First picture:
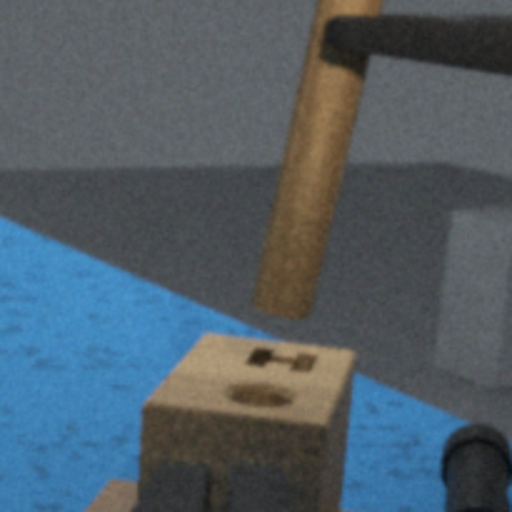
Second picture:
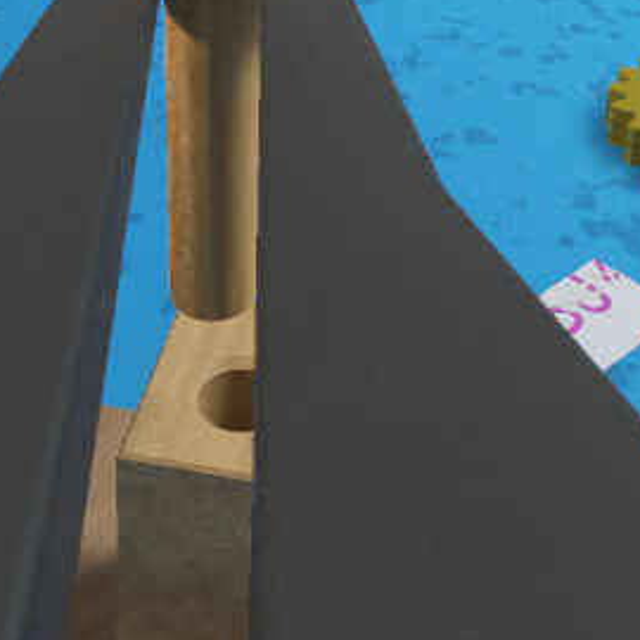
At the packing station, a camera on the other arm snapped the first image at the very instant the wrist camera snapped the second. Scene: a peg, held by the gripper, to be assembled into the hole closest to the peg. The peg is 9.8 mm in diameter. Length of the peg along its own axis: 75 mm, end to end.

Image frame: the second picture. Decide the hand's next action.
Tilt the peg's top 7.7 degrees away from the viewer, pivoting on its leading end. Move the peg 0.0037 m to the right and 0.0018 m away from the viewer. Then push it straight in.
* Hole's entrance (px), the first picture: (261, 394)
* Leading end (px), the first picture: (280, 309)
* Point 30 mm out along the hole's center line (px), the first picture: (275, 217)
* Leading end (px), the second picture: (212, 288)
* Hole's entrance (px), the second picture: (242, 392)
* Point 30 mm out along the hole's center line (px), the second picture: (248, 171)
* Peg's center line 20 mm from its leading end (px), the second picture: (212, 148)
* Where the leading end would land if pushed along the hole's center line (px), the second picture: (210, 402)
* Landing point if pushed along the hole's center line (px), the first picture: (272, 402)

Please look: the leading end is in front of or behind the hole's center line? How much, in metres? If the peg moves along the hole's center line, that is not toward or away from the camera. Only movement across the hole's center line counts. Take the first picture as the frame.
In front, 0.0036 m

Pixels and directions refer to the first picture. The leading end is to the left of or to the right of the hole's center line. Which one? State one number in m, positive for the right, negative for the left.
+0.0020

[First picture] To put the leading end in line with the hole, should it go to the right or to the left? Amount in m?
Left, 0.0020 m
